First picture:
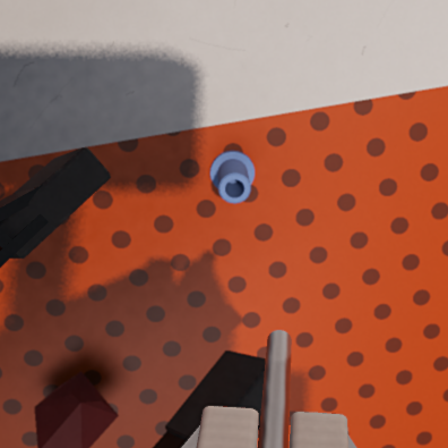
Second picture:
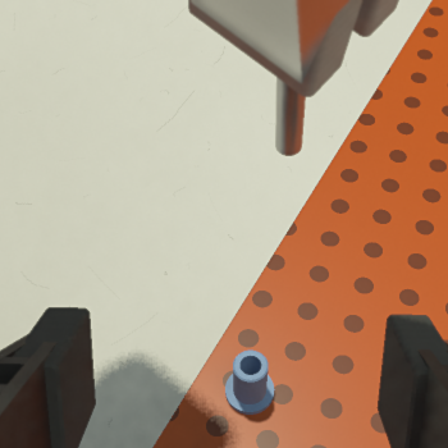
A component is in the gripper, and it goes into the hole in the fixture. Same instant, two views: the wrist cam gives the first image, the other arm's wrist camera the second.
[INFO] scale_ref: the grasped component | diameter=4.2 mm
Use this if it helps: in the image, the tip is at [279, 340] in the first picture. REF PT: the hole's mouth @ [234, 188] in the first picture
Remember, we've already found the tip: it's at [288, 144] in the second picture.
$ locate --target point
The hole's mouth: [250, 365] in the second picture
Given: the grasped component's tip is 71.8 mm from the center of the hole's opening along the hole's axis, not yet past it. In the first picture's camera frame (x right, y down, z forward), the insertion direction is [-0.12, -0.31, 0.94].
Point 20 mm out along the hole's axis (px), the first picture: [238, 215]
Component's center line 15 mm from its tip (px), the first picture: [275, 399]
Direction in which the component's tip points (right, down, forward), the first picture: [0.03, -0.36, 0.93]
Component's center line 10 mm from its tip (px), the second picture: [290, 102]
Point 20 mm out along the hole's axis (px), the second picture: [252, 323]
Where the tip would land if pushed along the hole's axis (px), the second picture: [270, 358]
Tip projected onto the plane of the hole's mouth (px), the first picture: [250, 197]
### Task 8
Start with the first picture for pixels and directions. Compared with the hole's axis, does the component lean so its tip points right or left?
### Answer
Right
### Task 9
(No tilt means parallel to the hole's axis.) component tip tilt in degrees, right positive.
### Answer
9
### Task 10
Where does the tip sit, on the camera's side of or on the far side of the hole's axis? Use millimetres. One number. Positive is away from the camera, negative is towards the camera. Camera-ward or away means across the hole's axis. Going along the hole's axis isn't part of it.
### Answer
3.3
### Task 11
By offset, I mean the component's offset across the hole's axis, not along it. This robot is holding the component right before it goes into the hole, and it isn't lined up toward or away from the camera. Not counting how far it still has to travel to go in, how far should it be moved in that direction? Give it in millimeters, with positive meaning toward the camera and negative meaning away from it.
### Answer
+3.3 mm
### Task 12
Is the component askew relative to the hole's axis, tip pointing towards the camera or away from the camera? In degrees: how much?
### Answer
2 degrees towards
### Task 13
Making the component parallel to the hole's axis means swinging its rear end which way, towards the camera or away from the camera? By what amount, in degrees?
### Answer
2 degrees towards
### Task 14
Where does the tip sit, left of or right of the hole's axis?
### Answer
Right
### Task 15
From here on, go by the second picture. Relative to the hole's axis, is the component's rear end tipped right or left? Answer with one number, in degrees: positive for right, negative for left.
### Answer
-2
